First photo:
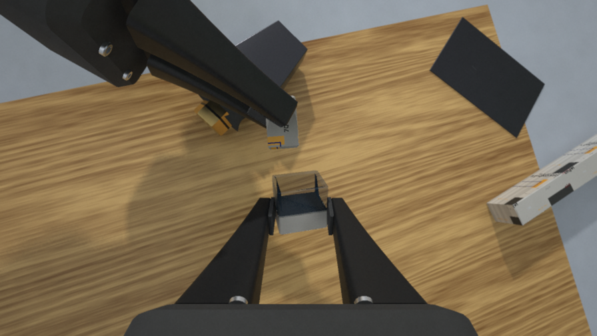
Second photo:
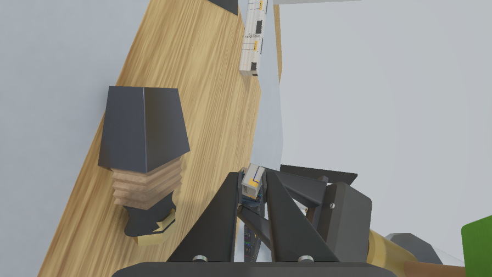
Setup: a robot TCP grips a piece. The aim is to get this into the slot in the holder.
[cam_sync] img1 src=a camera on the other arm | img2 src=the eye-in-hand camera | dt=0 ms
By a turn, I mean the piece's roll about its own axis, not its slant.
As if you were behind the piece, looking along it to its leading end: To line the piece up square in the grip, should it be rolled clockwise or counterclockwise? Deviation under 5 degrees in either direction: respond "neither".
counterclockwise
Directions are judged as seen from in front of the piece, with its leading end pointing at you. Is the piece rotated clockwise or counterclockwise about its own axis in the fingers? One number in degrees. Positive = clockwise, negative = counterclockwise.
-22.6
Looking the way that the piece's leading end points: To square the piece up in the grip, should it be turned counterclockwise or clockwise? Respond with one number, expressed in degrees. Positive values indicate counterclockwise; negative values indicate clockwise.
+22.6
